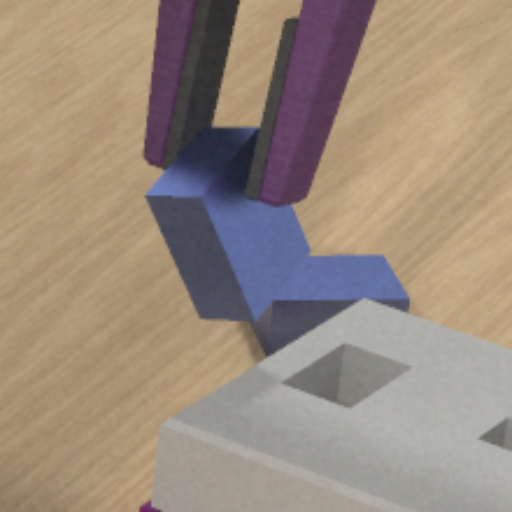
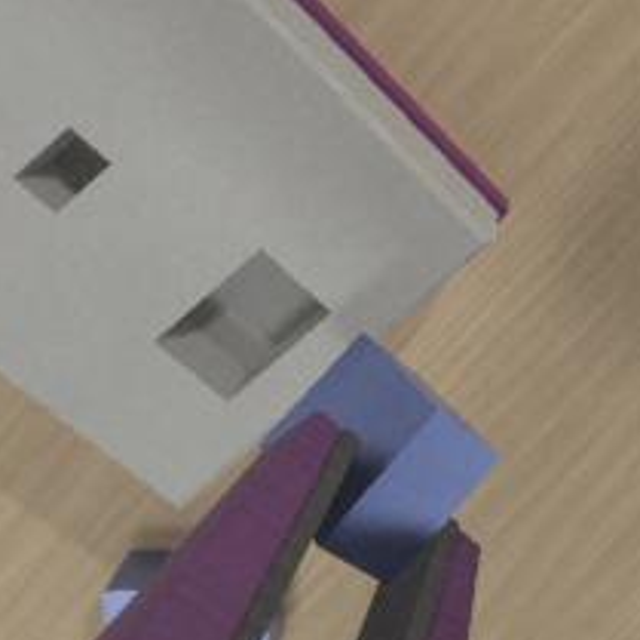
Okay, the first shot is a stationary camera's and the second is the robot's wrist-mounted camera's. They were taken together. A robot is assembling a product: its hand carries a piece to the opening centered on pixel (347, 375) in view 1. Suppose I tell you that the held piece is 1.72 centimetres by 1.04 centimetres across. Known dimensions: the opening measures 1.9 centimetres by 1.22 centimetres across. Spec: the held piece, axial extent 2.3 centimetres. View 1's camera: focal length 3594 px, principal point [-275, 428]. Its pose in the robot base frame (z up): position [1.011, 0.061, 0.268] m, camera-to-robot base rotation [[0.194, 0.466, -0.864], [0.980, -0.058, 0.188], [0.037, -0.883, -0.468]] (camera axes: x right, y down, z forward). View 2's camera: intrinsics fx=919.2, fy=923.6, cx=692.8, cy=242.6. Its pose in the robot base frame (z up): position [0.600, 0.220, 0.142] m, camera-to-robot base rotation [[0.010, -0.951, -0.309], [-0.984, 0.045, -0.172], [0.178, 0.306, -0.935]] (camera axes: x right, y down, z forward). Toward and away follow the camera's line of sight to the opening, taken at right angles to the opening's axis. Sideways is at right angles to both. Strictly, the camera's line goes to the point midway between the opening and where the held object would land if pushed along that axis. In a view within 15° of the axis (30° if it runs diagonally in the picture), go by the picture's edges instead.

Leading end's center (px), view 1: [255, 285]
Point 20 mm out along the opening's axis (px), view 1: [363, 256]
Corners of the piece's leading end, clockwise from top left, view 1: [255, 249], [311, 251], [255, 321], [199, 319]
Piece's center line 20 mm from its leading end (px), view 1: [209, 179]
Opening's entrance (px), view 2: [243, 327]
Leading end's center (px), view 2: [342, 408]
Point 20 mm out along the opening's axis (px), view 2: [193, 397]
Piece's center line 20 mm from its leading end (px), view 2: [402, 484]
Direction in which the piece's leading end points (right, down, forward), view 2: [-0.60, -0.27, 0.75]
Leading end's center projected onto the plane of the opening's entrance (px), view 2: [359, 363]
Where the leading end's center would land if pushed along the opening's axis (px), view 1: [246, 361]
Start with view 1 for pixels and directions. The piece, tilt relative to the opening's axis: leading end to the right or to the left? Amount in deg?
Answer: Right, 25 degrees
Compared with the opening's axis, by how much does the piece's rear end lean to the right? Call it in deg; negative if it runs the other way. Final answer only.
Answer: -25
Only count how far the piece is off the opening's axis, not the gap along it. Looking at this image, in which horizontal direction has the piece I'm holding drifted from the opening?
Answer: To the left.
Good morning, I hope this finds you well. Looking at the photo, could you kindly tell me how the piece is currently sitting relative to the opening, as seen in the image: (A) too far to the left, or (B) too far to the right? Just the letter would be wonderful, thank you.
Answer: A
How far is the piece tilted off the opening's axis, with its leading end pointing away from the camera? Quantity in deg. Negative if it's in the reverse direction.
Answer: 10
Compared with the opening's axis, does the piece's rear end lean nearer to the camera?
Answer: Yes
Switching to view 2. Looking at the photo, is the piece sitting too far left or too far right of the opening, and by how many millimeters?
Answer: Too far right, 15 mm
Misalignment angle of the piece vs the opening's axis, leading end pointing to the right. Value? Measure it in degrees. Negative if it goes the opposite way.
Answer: -23
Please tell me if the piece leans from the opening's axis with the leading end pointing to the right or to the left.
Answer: Left
